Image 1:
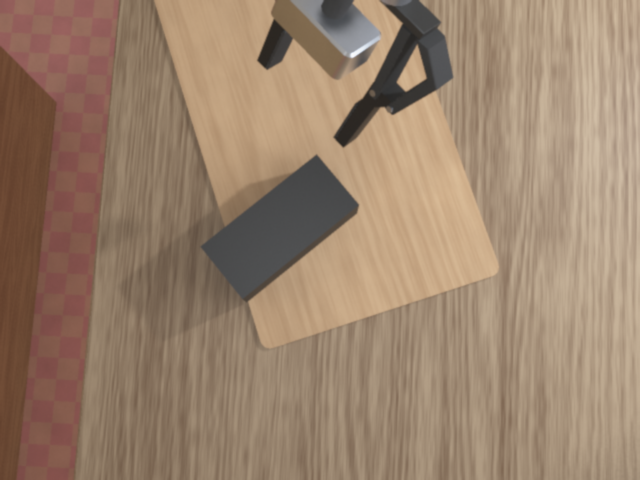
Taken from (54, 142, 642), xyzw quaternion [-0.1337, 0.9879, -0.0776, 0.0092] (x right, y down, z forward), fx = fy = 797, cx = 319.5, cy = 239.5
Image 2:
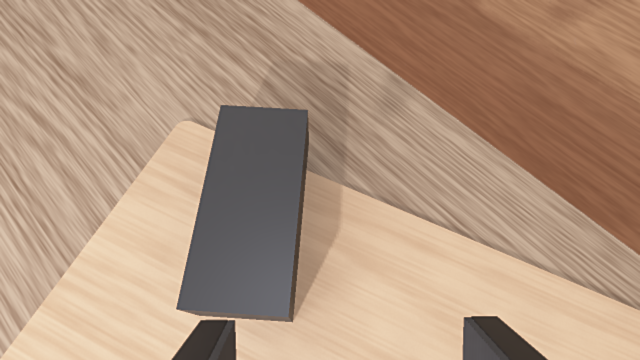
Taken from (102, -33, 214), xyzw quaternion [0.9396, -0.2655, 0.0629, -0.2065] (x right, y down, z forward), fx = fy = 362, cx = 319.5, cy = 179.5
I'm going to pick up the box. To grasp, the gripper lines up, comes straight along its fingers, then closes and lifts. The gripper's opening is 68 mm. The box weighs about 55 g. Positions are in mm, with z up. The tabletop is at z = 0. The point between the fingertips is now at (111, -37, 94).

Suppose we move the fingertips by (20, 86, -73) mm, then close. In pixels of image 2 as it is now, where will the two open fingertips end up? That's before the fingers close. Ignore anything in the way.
(226, 188) and (344, 187)

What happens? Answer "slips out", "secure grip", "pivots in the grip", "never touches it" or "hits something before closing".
hits something before closing

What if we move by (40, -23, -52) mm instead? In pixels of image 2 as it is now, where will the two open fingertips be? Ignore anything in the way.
(368, 343) and (523, 341)

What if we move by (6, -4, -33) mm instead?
(272, 347) and (449, 344)

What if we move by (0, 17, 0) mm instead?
(212, 294) and (426, 291)
